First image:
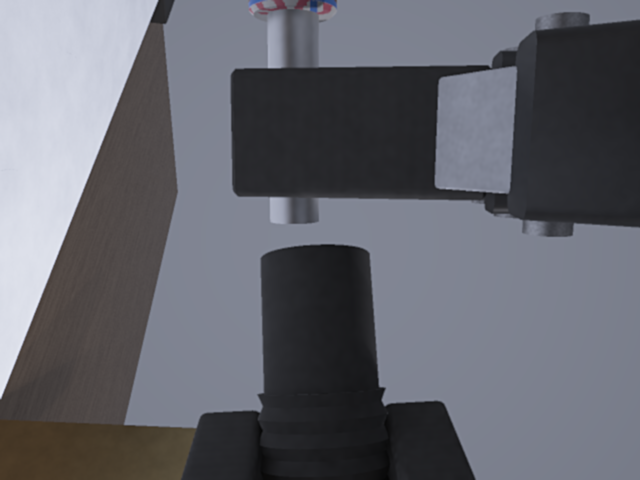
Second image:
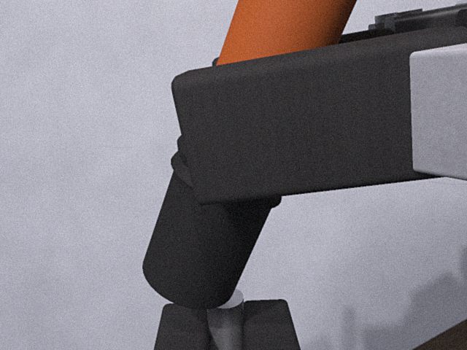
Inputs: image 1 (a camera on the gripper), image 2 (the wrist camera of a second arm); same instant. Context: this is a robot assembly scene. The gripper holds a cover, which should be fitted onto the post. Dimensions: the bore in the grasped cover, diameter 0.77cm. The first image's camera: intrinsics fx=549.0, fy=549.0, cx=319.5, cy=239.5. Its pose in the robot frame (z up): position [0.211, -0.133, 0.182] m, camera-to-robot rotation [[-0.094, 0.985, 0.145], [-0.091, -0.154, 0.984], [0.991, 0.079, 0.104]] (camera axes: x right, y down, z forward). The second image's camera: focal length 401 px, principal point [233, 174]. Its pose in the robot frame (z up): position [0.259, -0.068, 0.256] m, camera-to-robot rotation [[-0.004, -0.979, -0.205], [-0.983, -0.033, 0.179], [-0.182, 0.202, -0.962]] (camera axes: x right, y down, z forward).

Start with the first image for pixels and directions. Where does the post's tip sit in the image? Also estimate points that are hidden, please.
[294, 221]

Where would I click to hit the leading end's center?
[315, 255]

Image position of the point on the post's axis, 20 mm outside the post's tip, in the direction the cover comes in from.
[295, 352]

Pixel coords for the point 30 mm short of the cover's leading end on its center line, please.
[324, 456]

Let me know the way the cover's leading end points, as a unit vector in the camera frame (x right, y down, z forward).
[-0.05, -0.97, 0.22]

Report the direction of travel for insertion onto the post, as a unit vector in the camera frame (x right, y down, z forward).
[0.00, -0.99, -0.15]

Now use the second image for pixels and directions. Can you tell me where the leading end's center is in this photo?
[188, 275]

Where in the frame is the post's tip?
[225, 297]

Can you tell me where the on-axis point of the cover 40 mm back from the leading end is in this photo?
[271, 64]

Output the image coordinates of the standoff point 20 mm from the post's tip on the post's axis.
[222, 200]

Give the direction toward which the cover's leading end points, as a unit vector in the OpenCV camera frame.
[-0.35, 0.87, 0.36]

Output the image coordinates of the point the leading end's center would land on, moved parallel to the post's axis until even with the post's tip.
[190, 305]

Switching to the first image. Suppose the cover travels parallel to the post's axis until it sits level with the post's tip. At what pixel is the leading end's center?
[315, 216]

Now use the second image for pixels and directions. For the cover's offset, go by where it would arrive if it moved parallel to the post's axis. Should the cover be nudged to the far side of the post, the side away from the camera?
Yes

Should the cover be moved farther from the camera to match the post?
Yes

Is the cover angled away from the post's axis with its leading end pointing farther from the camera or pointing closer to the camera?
Farther

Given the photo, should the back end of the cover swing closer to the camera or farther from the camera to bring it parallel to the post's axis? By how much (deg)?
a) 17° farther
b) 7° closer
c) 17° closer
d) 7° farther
d

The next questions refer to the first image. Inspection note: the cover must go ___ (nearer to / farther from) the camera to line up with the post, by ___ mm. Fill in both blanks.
Nearer to, 6.1 mm

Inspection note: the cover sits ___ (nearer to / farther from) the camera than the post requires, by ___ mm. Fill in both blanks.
Farther from, 6.1 mm

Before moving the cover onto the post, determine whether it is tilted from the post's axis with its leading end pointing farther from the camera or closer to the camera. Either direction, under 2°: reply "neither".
Farther

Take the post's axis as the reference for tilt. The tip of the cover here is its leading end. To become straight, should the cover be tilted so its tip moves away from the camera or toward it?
It should be tilted so its tip moves toward the camera.
